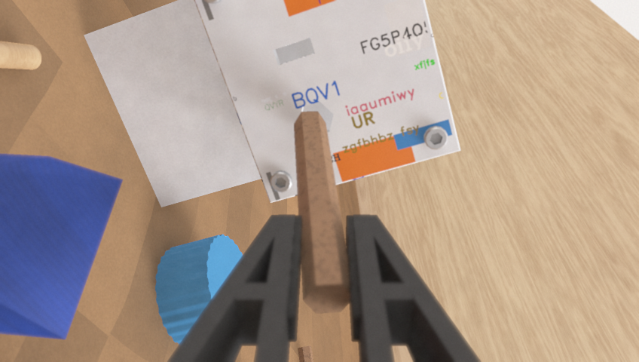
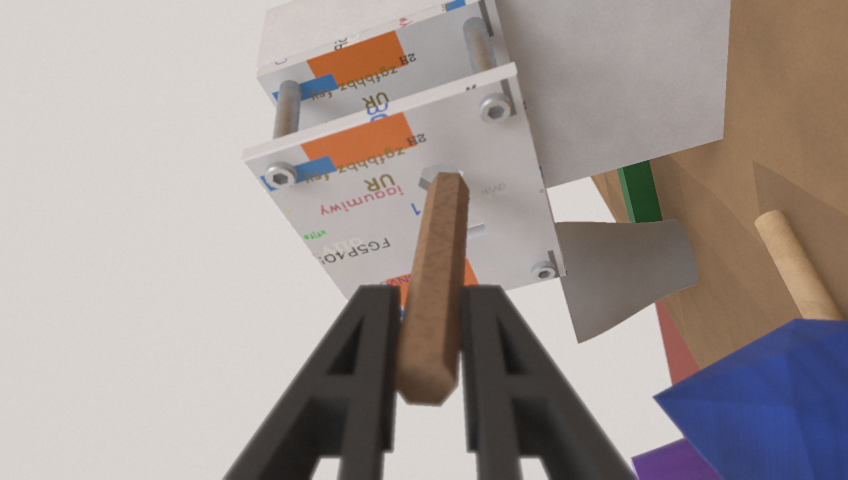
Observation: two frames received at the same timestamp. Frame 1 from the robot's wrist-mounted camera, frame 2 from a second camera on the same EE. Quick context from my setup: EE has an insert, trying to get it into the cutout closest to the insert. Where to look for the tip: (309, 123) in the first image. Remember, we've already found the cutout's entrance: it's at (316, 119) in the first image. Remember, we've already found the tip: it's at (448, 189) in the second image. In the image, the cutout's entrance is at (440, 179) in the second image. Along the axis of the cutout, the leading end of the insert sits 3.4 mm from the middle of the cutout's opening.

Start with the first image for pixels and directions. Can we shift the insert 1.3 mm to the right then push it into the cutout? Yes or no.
No. Tilt the insert's tail end 9° to the left and 19° toward the top of the picture, pivoting on its tip. Turn it 18° anticlockwise, as seen from its tail end. Then make that move, and push it straight in.
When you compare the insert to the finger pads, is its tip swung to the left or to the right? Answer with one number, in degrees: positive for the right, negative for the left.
-5
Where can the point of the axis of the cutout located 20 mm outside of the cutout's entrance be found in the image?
(306, 137)
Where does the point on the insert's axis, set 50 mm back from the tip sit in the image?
(325, 272)
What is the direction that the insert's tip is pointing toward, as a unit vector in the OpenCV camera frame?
[-0.08, -0.61, 0.79]
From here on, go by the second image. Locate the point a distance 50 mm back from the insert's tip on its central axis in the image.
(427, 352)
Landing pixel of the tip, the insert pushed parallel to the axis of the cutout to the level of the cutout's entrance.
(446, 177)
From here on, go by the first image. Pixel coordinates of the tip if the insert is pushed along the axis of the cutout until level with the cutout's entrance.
(311, 121)
